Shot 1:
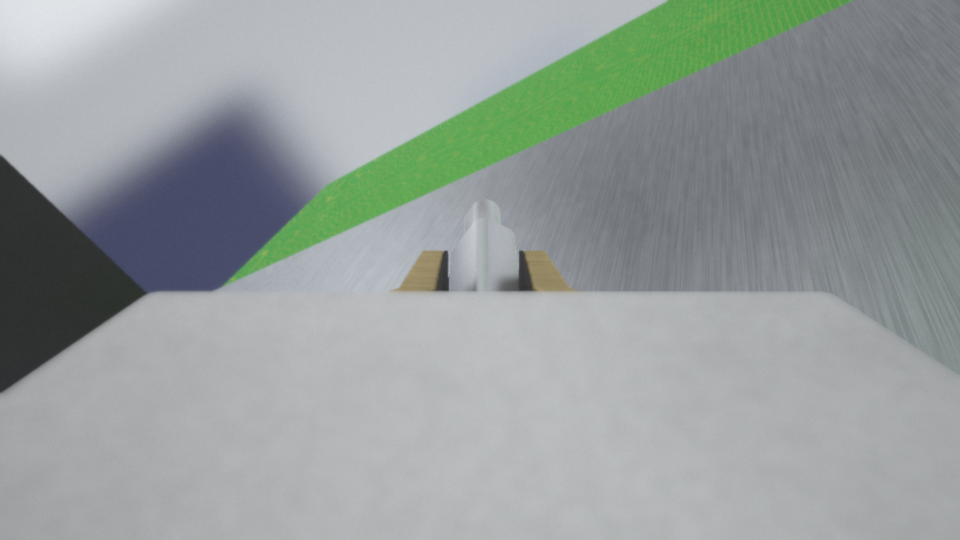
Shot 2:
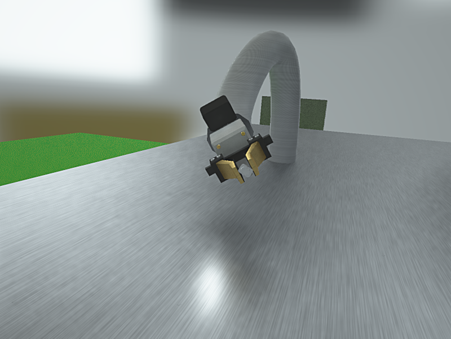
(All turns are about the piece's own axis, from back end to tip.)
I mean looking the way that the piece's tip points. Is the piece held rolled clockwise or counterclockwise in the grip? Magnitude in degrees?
clockwise, 31°

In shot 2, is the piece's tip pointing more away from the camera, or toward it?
toward

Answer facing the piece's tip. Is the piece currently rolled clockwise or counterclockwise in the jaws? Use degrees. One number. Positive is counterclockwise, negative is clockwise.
31
